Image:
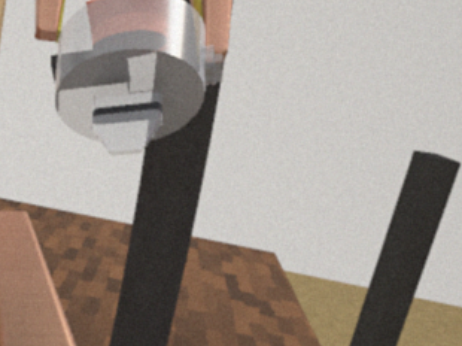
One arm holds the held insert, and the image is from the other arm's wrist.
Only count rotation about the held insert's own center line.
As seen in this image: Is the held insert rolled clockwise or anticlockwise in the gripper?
anticlockwise

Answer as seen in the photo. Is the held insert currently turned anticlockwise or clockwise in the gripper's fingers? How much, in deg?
anticlockwise, 19°

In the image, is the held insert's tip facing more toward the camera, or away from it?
toward

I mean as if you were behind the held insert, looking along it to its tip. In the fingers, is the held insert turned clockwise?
yes
